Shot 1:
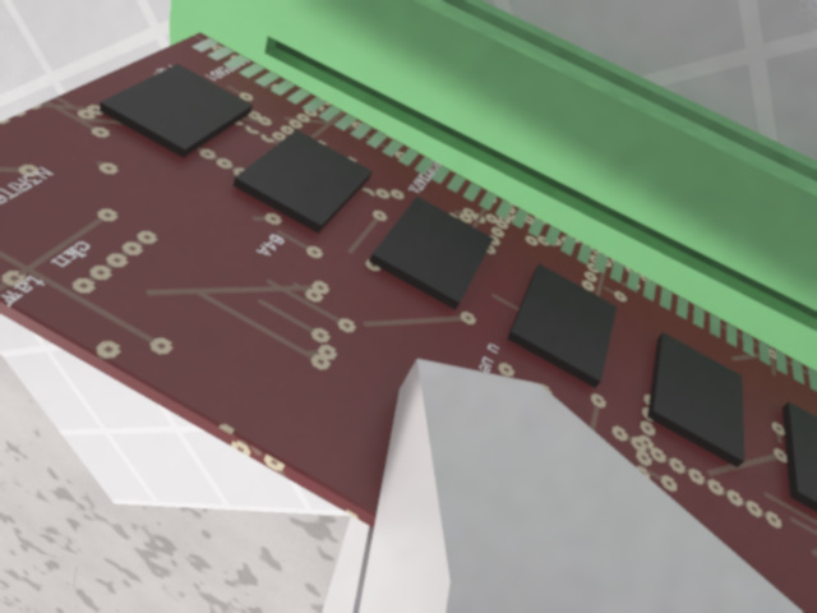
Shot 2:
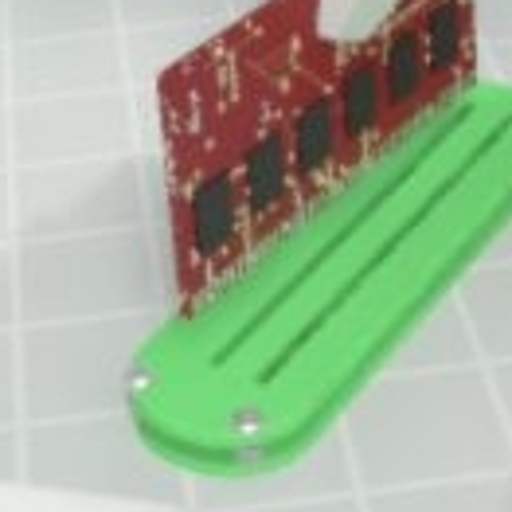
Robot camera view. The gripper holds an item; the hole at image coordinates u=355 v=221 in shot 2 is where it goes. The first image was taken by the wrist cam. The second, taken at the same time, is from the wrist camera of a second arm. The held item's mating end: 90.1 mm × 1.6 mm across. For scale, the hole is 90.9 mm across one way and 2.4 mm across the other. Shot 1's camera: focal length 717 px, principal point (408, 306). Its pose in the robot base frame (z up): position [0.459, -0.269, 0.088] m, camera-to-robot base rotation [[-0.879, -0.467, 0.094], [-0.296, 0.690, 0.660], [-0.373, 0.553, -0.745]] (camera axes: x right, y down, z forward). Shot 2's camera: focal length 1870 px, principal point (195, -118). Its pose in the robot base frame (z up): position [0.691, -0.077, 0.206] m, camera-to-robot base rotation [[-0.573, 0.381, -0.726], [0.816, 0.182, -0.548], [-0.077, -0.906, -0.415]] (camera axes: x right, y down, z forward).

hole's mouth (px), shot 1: (589, 206)
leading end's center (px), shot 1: (545, 228)
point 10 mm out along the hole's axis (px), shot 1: (572, 247)
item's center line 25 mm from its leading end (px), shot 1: (488, 362)
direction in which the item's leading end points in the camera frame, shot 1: [0.34, -0.55, 0.77]
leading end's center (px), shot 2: (343, 190)
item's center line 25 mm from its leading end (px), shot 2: (335, 64)
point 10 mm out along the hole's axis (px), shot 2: (353, 174)
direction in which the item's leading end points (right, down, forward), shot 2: [0.08, 0.92, 0.38]
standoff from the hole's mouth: 9 mm
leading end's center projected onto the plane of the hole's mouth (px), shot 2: (345, 231)
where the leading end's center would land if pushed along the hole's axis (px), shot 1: (562, 193)

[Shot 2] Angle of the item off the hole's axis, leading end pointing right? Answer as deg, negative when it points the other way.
1

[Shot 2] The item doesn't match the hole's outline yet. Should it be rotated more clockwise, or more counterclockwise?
It should be rotated more counterclockwise.

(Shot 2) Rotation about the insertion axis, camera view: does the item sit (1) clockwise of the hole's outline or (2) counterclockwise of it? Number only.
1

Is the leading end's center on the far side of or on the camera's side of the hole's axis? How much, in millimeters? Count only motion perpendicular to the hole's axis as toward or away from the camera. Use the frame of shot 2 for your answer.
camera's side, 3 mm

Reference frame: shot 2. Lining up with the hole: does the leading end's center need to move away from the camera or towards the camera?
away

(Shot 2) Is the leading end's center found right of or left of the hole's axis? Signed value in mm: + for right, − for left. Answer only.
-2

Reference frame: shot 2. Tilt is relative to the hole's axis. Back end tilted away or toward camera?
away

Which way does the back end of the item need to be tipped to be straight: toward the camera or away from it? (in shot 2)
The back end needs to be tipped toward the camera.
